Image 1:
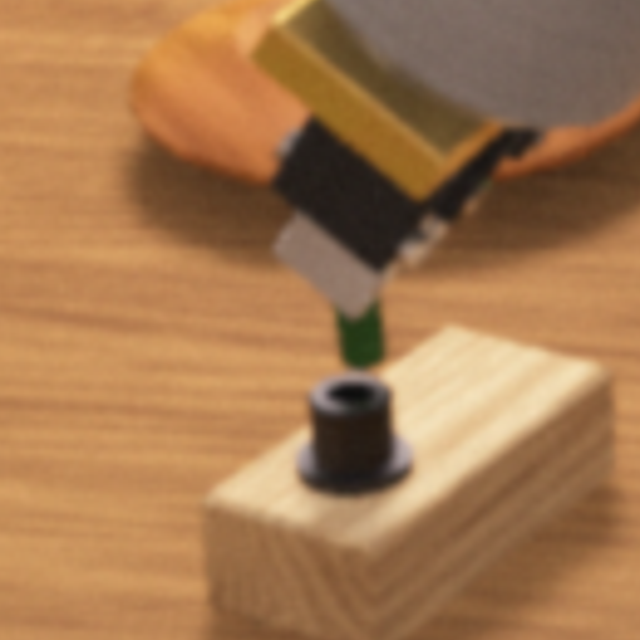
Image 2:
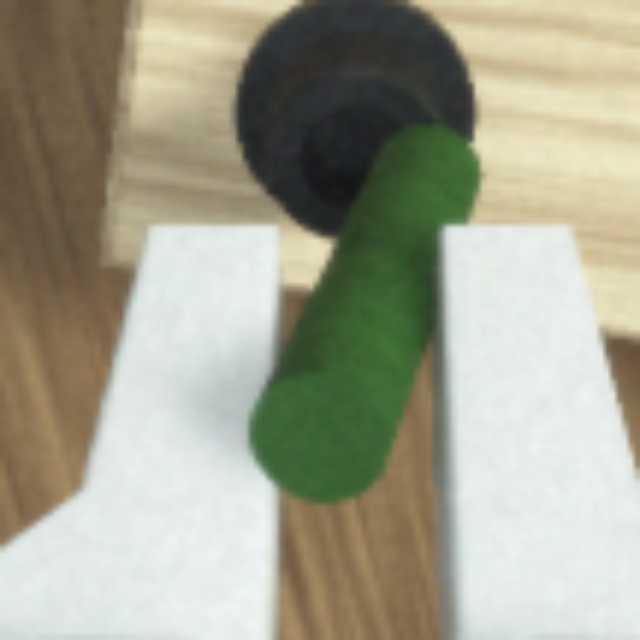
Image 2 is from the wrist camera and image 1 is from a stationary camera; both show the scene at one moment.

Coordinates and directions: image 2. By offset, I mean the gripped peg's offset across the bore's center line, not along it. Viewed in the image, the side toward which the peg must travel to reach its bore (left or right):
Left
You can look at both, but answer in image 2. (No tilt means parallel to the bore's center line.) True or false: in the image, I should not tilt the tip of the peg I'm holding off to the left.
False
